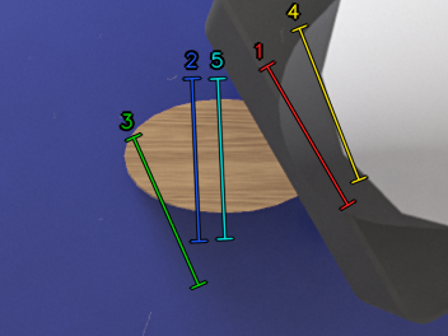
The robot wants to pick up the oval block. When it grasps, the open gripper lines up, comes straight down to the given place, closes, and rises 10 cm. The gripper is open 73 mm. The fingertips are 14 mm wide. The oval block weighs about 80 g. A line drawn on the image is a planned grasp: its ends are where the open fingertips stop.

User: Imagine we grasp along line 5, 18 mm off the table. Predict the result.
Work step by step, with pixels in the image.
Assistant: Open fingertips: (217, 78) and (225, 238)
Way in: clear.
The fingers overlap it by 22 mm from their tips.
Width at the pads: 48 mm
Once gripped, the pads press on it head-on.
Weight: about 80 g
Center of mass: (221, 158), 1 mm horizontally from the middle of where it's gripped
The pads can hold that.
Answer: It's held firmly, and lifts cleanly.
